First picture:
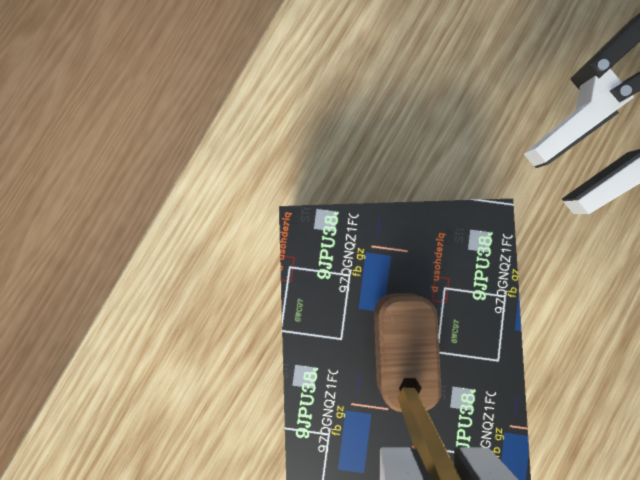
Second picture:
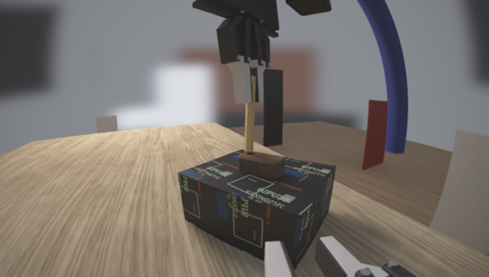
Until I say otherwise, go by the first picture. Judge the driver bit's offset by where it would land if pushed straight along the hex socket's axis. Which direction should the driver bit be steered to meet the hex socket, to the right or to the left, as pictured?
It should be steered to the right.

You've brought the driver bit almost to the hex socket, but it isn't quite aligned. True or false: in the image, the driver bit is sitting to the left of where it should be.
True

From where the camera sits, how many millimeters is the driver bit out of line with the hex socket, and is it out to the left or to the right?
1.1 mm, to the left

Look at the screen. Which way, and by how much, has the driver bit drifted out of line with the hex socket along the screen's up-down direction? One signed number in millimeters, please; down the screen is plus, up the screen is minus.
+3.1 mm

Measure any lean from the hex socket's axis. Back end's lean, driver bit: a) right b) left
b

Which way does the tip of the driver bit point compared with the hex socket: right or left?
Right

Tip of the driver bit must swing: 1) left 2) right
1
